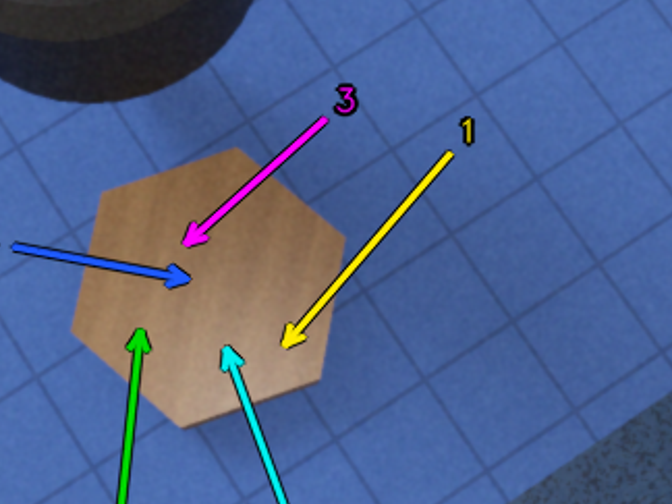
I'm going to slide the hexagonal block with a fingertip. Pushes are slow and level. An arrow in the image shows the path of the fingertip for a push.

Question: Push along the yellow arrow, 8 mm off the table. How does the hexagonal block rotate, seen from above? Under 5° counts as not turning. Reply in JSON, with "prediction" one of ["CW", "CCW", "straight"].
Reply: {"prediction": "CW"}
